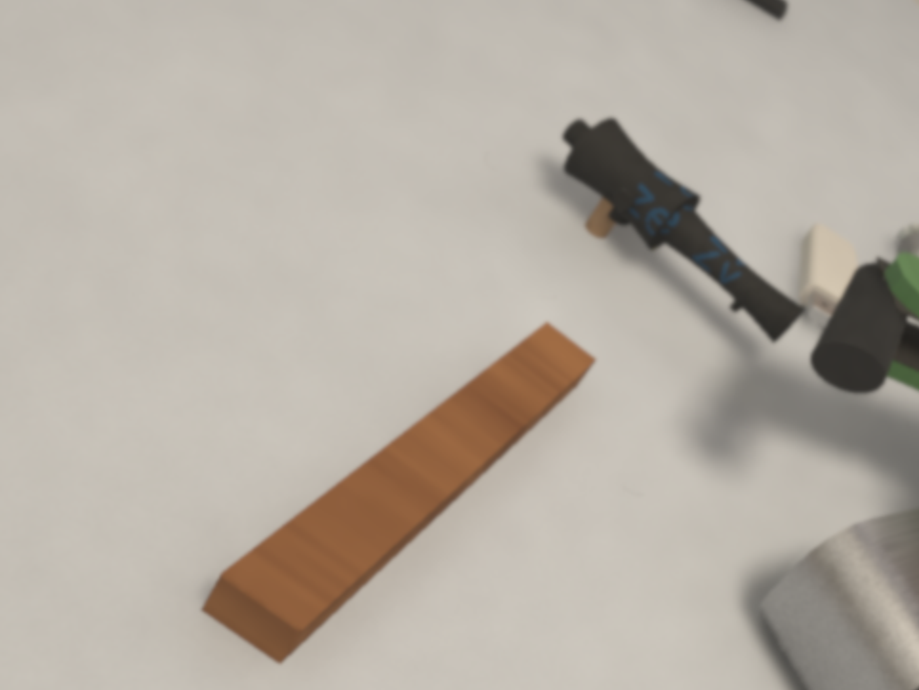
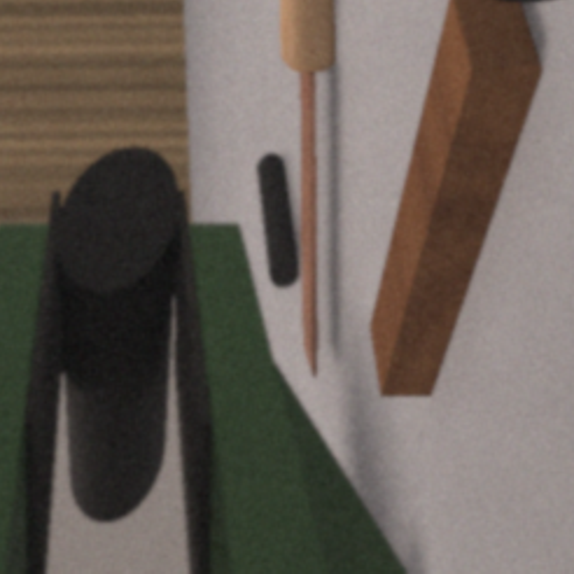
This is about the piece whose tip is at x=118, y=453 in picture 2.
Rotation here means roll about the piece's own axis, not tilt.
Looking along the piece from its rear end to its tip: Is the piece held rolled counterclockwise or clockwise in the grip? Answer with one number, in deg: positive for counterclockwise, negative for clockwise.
-19
